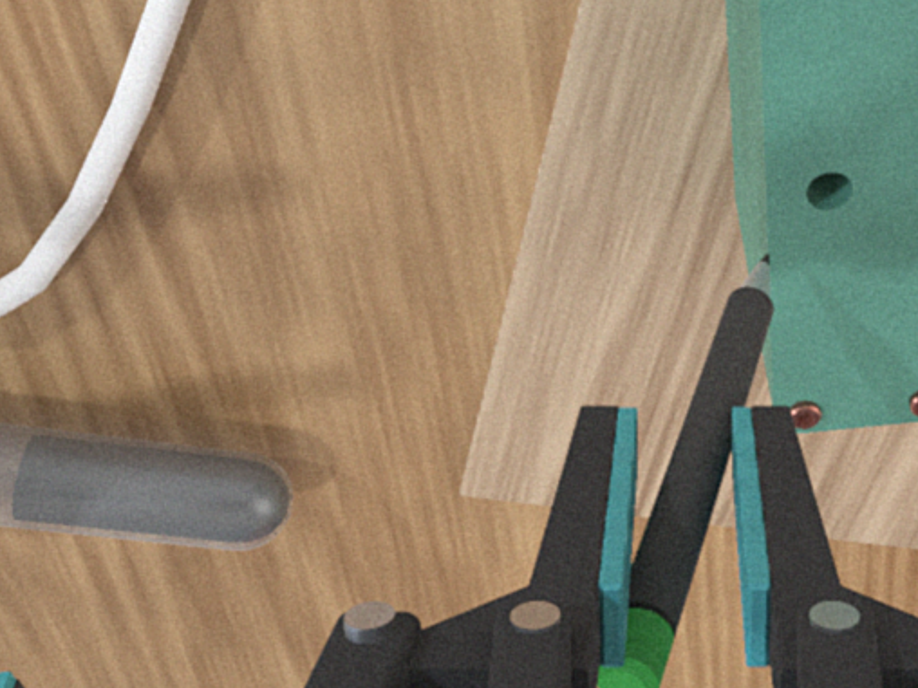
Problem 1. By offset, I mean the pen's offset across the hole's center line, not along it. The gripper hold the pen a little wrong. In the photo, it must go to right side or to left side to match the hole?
Right side

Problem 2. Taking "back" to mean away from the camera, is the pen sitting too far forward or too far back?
too far back

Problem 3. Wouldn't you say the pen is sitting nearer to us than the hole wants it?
No

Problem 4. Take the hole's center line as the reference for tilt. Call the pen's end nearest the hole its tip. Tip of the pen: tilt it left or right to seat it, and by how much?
Left by 15°

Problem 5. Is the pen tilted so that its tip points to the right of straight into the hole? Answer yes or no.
yes

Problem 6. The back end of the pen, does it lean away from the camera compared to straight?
No

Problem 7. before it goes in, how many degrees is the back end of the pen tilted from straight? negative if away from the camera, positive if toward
+11°

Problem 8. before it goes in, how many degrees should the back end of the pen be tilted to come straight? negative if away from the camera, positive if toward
-11°
